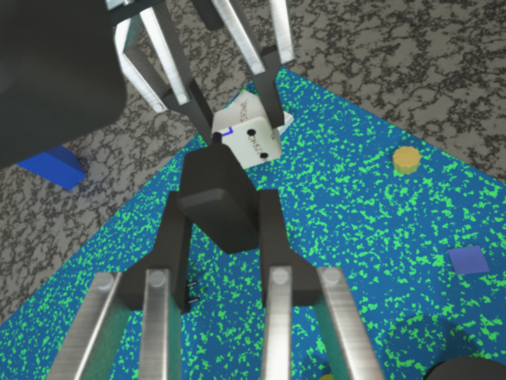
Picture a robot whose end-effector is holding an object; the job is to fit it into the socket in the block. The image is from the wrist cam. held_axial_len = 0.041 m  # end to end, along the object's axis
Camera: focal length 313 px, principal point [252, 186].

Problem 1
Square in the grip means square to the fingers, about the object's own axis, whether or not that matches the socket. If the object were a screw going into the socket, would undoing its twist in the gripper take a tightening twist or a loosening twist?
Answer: It would take a tightening twist of 22 degrees.
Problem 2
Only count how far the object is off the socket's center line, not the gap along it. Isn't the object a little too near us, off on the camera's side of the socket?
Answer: Yes
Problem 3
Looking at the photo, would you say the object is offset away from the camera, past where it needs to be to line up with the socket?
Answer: No
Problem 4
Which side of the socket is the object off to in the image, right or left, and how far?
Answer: Left, 15.3 mm
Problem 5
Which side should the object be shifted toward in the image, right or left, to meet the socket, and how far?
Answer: Right, 15.3 mm
